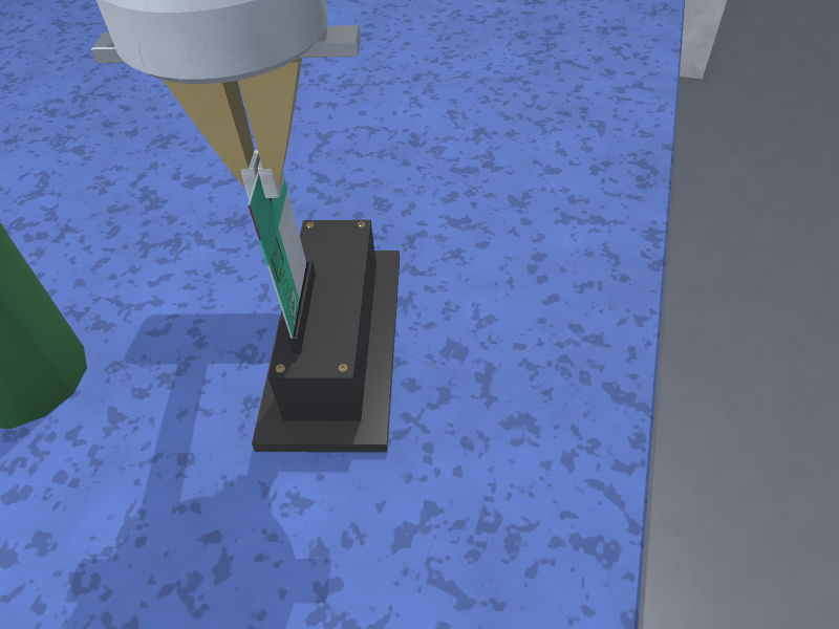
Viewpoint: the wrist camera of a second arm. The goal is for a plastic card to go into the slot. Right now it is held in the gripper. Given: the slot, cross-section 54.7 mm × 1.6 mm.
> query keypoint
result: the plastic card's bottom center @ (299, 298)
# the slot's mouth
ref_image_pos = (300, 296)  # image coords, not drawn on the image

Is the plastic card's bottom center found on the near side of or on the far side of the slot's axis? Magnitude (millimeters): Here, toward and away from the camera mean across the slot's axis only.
Near side, 2.7 mm

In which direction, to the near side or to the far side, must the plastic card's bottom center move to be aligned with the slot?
Far side
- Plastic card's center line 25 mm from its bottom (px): (289, 265)
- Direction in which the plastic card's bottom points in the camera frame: [0.05, 0.65, 0.75]
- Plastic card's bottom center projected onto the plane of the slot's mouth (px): (299, 300)
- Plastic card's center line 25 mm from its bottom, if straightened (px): (290, 264)
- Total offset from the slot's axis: 2.8 mm
